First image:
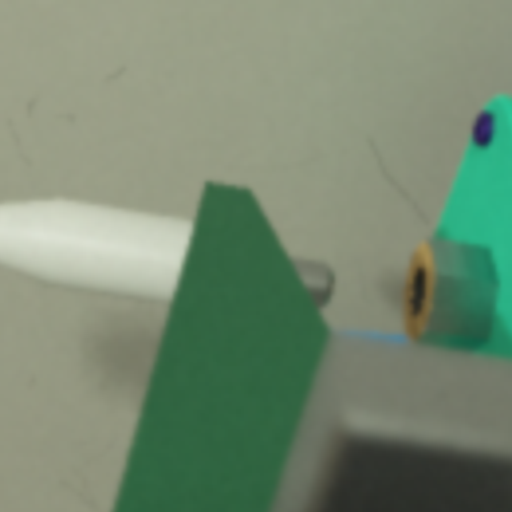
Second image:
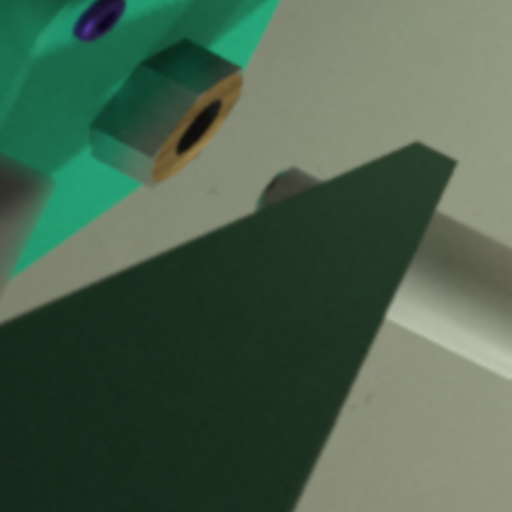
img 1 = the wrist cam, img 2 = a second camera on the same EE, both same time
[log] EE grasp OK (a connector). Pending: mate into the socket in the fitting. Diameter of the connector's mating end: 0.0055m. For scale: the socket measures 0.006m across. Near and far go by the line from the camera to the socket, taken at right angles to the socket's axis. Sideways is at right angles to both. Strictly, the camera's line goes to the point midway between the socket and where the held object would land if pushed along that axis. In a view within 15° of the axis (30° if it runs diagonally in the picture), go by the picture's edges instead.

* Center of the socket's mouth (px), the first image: (418, 291)
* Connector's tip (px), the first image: (329, 287)
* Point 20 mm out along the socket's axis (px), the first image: (250, 266)
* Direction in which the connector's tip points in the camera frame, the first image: [0.99, 0.17, 0.05]
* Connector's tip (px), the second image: (269, 189)
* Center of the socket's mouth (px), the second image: (199, 126)
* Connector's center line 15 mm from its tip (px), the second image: (393, 252)
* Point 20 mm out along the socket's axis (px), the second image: (358, 209)
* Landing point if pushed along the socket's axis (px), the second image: (179, 143)
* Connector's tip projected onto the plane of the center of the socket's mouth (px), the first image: (422, 301)

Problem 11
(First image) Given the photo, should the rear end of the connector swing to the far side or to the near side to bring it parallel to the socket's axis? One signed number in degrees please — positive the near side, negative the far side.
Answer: 1

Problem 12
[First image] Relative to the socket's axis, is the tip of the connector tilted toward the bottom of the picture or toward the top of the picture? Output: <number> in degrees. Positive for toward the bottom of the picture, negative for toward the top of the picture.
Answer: 1

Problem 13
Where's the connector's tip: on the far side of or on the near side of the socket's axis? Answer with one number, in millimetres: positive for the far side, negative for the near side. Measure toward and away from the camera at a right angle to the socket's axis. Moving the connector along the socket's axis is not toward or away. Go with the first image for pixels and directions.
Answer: -2

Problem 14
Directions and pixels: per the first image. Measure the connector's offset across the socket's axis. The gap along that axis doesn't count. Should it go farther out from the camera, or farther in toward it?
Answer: Farther out from the camera, 2 mm.

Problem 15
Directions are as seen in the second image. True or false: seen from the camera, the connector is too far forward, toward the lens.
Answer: True
